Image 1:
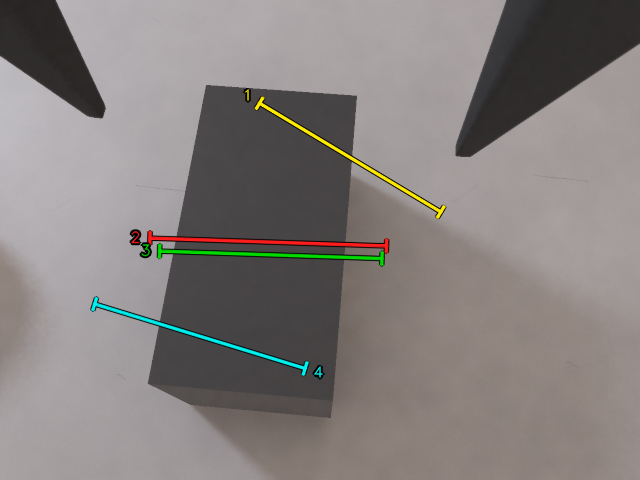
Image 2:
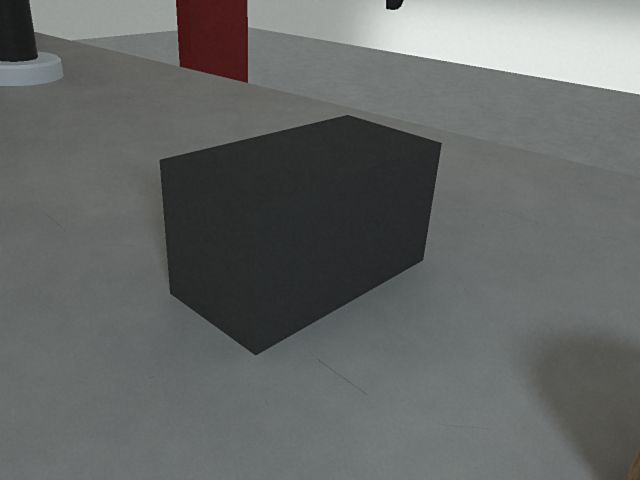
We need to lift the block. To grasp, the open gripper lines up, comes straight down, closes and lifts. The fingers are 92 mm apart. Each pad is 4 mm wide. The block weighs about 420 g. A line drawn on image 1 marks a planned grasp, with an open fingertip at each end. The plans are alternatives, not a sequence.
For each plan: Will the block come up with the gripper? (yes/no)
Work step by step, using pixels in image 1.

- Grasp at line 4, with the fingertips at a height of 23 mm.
Open fingertips: [94, 304] and [305, 368]
Way in: a finger hits the block at [307, 354].
Answer: no

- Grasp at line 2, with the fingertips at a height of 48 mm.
Open fingertips: [149, 238] and [386, 245]
Way in: clear.
The fingers overlap it by 17 mm from their tips.
Width at the pads: 60 mm
Once gripped, the pads press on it head-on.
Weight: about 420 g
Center of mass: [270, 256], 1 mm horizontally from the middle of where it's gripped
The pads can hold that.
Answer: yes

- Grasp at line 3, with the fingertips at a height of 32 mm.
Open fingertips: [159, 251] and [381, 258]
Way in: clear.
The fingers overlap it by 33 mm from their tips.
Width at the pads: 60 mm
Once gripped, the pads press on it head-on.
Weight: about 420 g
Center of mass: [270, 256], 1 mm horizontally from the middle of where it's gripped
The pads can hold that.
Answer: yes
